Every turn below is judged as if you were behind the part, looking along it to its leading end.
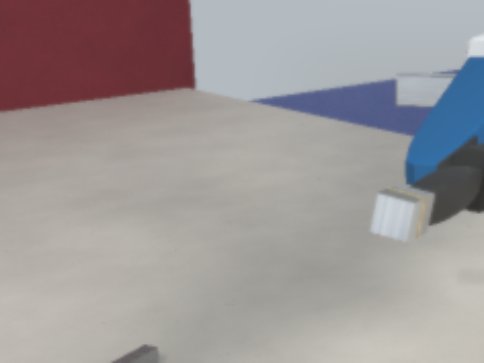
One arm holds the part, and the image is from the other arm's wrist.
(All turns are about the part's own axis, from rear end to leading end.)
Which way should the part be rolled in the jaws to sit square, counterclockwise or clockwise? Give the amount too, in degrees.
11 degrees clockwise
